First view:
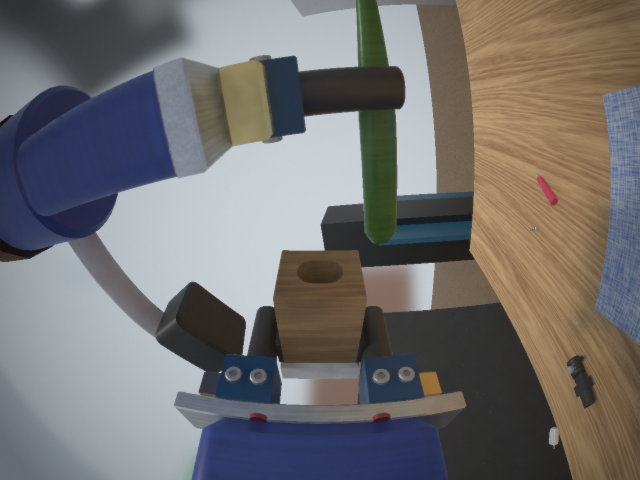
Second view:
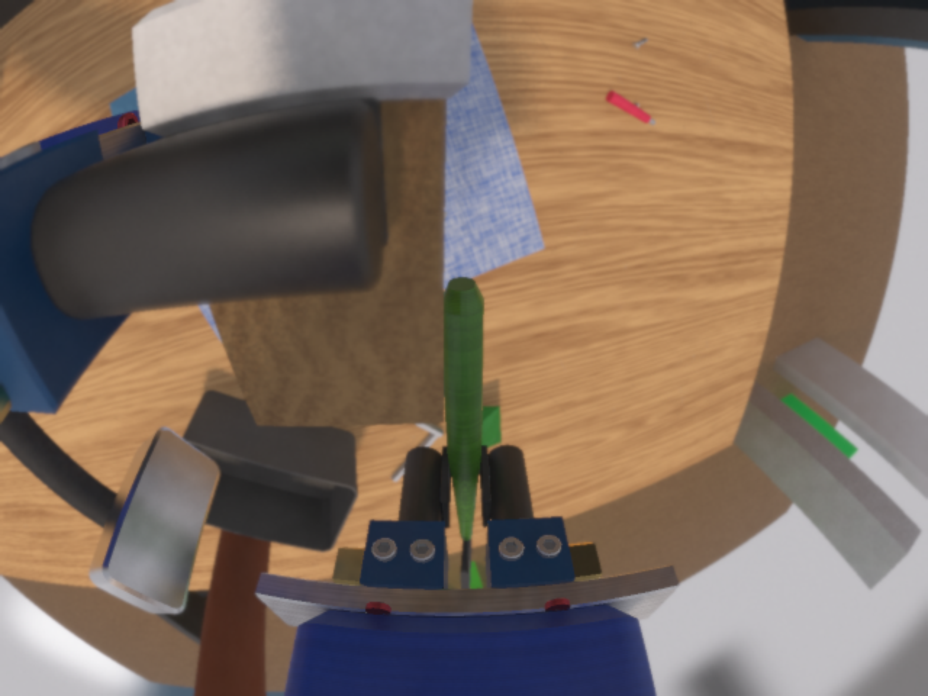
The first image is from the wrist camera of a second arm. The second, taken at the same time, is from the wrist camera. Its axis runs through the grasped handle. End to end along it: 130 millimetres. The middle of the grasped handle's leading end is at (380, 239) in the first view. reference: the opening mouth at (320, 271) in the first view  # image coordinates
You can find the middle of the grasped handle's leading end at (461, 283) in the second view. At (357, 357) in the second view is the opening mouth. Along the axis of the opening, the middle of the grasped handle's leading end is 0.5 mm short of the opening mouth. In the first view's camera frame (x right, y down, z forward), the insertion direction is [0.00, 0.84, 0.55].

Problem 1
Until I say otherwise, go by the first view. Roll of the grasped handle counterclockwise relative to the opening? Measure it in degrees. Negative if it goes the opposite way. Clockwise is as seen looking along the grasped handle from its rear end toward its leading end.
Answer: 9
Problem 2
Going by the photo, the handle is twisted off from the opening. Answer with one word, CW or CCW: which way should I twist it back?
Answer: CW
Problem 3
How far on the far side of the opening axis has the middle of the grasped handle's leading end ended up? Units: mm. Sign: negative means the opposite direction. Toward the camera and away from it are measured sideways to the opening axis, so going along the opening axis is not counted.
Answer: 20.9
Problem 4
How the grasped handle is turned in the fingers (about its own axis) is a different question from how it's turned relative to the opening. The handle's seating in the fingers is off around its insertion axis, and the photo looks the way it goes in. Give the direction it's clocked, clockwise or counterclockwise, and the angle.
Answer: counterclockwise, 4°
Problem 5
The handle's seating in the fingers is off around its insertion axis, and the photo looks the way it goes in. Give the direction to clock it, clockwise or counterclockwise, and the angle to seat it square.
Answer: clockwise, 4°
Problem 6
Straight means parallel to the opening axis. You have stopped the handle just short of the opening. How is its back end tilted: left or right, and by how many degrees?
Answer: Left, 6°
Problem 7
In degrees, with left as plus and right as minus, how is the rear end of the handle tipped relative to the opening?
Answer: +6°
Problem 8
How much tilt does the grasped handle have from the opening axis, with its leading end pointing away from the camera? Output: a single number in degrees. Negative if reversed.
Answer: -1
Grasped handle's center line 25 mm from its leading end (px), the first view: (379, 176)
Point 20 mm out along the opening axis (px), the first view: (320, 215)
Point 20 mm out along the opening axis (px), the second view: (373, 442)
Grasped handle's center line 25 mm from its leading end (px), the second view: (463, 384)
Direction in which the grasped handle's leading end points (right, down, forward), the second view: [-0.01, -0.85, -0.53]
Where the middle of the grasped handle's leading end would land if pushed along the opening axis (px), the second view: (461, 281)
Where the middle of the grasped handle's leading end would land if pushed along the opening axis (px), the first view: (380, 240)
